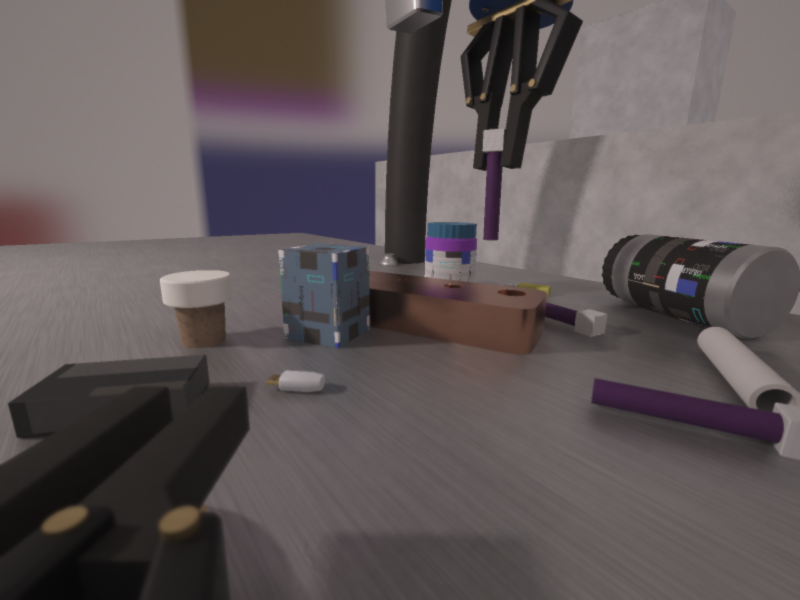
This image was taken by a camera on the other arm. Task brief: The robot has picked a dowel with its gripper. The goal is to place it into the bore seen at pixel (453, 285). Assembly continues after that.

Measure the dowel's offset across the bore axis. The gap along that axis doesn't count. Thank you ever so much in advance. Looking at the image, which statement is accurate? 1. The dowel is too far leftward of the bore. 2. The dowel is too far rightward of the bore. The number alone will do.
2
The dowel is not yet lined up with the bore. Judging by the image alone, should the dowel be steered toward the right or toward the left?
Toward the left
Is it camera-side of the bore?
No.
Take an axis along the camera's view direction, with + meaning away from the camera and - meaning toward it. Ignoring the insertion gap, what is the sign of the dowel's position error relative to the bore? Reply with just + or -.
+
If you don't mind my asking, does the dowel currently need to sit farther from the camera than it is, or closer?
closer
